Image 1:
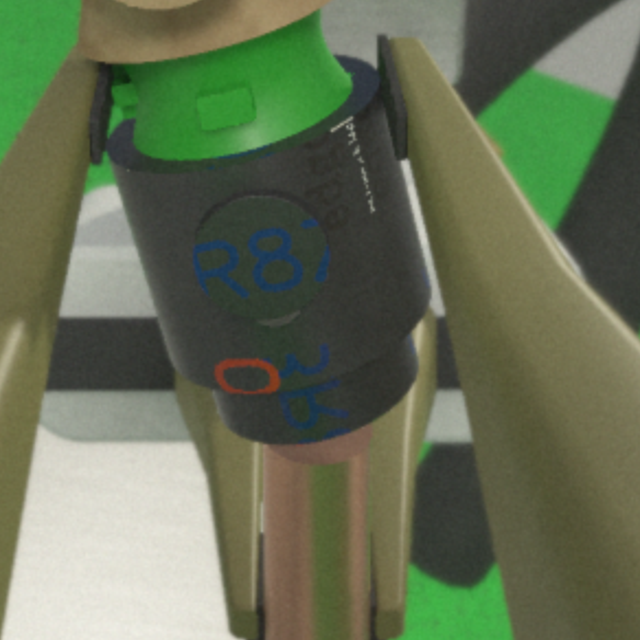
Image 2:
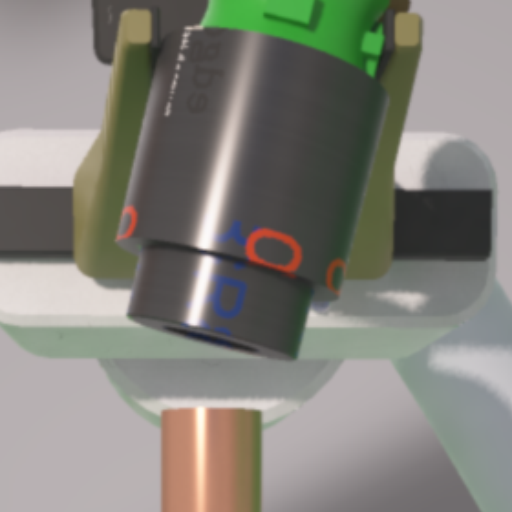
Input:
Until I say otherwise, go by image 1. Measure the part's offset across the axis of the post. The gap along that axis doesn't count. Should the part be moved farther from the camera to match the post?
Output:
Yes

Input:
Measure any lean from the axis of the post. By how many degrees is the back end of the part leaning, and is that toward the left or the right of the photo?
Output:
14°, toward the left.

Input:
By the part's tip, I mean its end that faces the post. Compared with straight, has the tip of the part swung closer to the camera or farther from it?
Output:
closer
